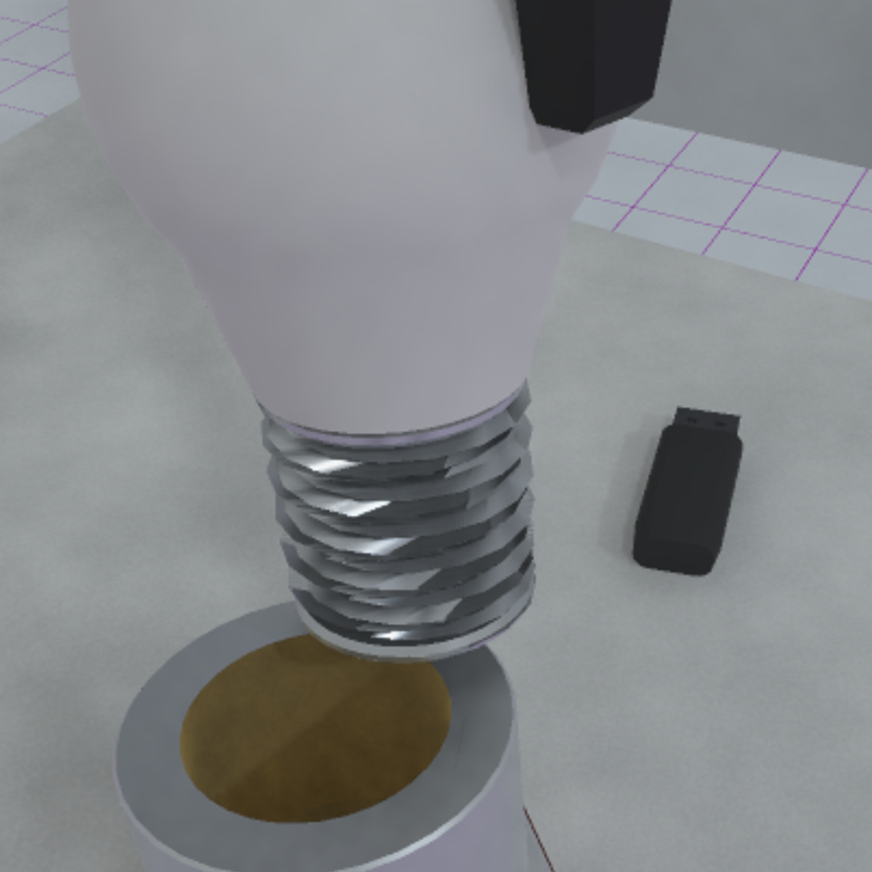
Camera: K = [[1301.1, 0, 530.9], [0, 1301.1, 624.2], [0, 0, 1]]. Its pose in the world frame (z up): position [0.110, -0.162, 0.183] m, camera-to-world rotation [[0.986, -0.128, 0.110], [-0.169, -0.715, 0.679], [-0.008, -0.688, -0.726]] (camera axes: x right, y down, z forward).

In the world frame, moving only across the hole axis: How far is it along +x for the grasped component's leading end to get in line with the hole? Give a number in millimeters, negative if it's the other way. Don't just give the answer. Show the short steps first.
Move right ≈ -12.0 mm, along [1.00, 0.04, 0.01]
Move to the far side ≈ -13.3 mm, along [-0.04, 0.99, -0.11]
x: -12.0 × 1.0 + -13.3 × -0.04 = -11.5 mm
Answer: -11.5
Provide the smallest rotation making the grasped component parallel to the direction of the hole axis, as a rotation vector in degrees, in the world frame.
[3, -1, 0]
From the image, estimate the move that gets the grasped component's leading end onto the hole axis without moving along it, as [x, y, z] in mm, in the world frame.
[-11.4, -13.7, 1.3]
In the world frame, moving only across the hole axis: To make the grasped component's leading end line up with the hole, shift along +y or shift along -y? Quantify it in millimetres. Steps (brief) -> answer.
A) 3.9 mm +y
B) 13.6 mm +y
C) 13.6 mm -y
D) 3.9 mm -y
Move right ≈ -12.0 mm, along [1.00, 0.04, 0.01]
Move to the far side ≈ -13.3 mm, along [-0.04, 0.99, -0.11]
y: -12.0 × 0.04 + -13.3 × 0.99 = -13.6 mm
Answer: C
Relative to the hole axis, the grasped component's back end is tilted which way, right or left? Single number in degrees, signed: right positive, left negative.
1
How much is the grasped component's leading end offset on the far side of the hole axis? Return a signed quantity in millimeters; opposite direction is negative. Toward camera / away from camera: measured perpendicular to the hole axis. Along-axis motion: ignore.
13.3
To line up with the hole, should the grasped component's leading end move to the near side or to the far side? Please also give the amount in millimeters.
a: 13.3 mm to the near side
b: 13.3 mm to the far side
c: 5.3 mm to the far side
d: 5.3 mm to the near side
a
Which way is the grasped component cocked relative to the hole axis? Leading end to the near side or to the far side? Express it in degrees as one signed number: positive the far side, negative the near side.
-3
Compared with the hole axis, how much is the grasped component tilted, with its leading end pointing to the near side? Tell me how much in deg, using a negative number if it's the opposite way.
3
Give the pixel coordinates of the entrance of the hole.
[316, 719]
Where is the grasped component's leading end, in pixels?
[415, 593]
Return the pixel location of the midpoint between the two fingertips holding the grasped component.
[355, 71]
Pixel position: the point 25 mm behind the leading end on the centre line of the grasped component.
[392, 375]
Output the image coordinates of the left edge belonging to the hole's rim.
[179, 743]
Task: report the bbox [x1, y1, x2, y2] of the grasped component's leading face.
[303, 532, 527, 663]
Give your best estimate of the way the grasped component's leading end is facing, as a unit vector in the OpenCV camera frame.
[0.04, 0.80, 0.60]
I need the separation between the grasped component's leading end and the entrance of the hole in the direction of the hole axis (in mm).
2.9
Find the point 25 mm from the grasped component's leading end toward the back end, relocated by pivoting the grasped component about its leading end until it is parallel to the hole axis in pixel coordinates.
[387, 383]
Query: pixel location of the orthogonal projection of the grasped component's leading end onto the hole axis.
[311, 698]
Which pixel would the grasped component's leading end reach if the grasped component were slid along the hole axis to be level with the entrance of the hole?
[418, 614]
